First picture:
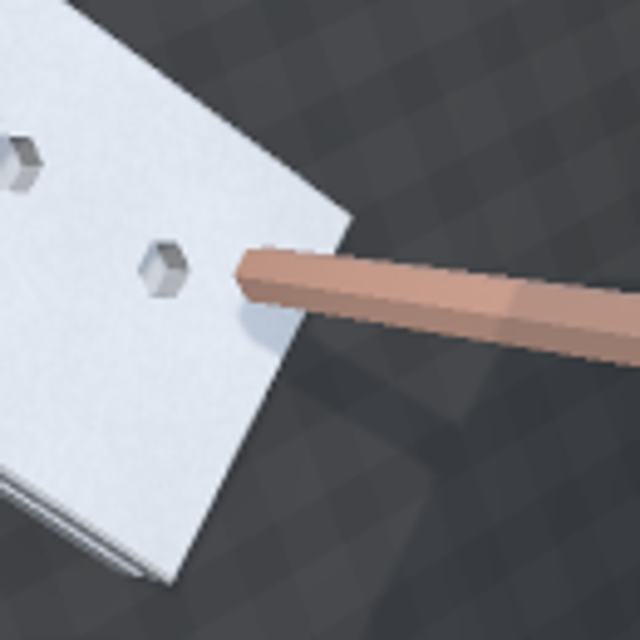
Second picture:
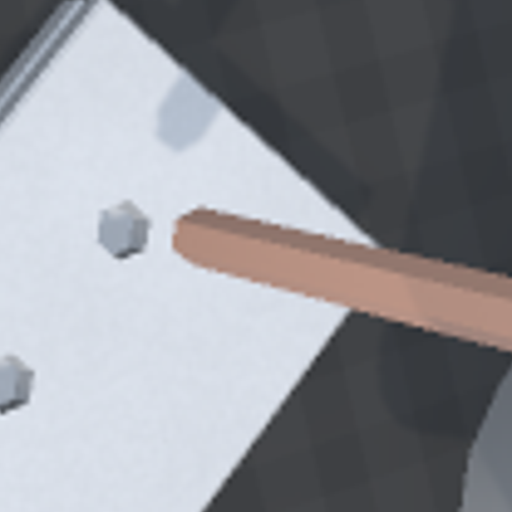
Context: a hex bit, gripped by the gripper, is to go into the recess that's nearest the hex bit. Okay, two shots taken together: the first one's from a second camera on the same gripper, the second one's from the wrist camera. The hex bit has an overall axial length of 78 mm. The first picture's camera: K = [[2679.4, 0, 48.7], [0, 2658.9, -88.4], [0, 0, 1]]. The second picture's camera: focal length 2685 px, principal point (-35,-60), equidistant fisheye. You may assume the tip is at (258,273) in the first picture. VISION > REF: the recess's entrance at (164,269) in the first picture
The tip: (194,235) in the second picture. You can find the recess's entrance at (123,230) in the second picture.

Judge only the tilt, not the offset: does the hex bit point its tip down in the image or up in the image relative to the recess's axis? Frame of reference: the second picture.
Up
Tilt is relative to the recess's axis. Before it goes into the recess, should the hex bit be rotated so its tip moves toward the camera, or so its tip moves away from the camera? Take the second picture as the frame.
It should be rotated so its tip moves away from the camera.
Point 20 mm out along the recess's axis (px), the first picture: (331,275)
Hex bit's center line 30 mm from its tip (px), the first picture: (520,312)
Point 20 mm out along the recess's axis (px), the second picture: (248,237)
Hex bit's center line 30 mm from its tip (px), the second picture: (435,295)
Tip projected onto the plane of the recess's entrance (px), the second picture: (124,231)
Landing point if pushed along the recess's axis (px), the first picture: (163,270)
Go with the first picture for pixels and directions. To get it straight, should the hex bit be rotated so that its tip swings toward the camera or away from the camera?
Toward the camera
